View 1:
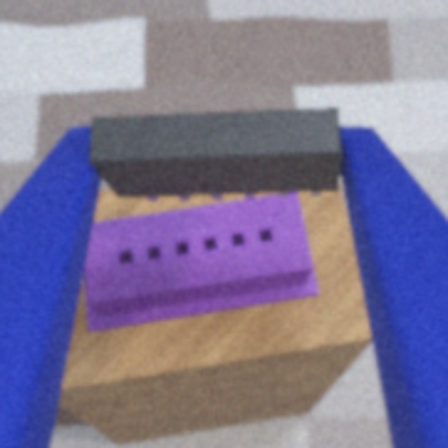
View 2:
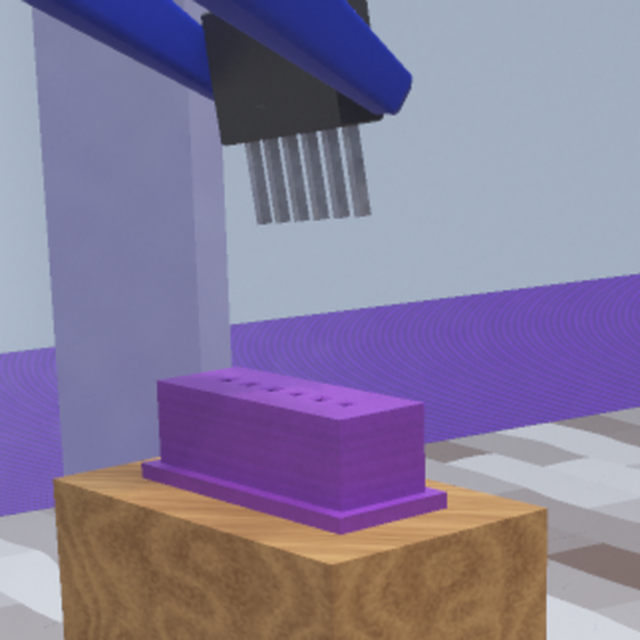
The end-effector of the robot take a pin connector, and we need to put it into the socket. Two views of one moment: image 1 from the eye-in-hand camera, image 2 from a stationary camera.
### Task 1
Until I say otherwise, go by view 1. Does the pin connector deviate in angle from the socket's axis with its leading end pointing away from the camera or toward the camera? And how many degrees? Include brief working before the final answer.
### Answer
Leading end at (234, 194)
20 mm back along its center line: (220, 154)
If it were straight, that would be at (236, 143)
The difference has a component of 10.7 px toward the camera
At about 6.91 px/mm, that's 10.7 / 6.91 = 1.5 mm
Its rear end leans asin(1.5 / 20) = 4° that way, so its leading end points away from the camera
Answer: 4° away
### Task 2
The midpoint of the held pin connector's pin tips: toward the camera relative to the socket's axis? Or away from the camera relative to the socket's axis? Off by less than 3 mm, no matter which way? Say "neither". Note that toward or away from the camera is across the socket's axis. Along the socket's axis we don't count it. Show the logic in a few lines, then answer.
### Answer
View 1: leading end at (234, 194), socket at (196, 245)
View 2: leading end at (311, 220), socket at (284, 391)
Let g be the gap along the axis, d the offset away from view 1's camera, and s the offset to the right in view 1
s ≈ 6.4 mm
In view 1 it looks 7.3 mm out along the axis: 0.28 g + 0.96 d - 0.07 s = 7.3
In view 2 it looks 21.8 mm out along the axis: 0.98 g + 0.1 d - 0.16 s = 21.8
Solving: g = 23.2 mm, d = 1.3 mm
Answer: neither
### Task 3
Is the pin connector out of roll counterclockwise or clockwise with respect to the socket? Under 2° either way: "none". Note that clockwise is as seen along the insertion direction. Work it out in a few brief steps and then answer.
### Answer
Across its leading end, its midline runs from (148, 197) to (320, 191)
Matched to the socket, that would run from (149, 210) to (319, 178)
So it's rolled about 9° clockwise
Answer: Clockwise
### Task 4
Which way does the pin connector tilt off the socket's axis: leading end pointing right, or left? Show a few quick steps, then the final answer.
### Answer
Leading end at (234, 194)
20 mm back along its center line: (220, 154)
If it were straight, that would be at (236, 143)
The difference has a component of 16.6 px left
At about 7.45 px/mm, that's 16.6 / 7.45 = 2.2 mm
Its rear end leans asin(2.2 / 20) = 6° that way, so its leading end points right
Answer: Right
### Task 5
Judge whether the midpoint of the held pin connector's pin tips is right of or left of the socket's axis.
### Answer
Right
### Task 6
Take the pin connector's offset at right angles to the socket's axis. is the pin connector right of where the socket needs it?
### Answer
yes
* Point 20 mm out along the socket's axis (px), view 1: (193, 209)
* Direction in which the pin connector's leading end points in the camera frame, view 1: [0.10, 0.37, 0.92]
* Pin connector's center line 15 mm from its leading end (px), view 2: (293, 101)
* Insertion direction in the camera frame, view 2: [0.03, 0.96, 0.29]
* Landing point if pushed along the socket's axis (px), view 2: (316, 397)
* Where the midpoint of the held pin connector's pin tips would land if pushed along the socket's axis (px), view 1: (231, 238)
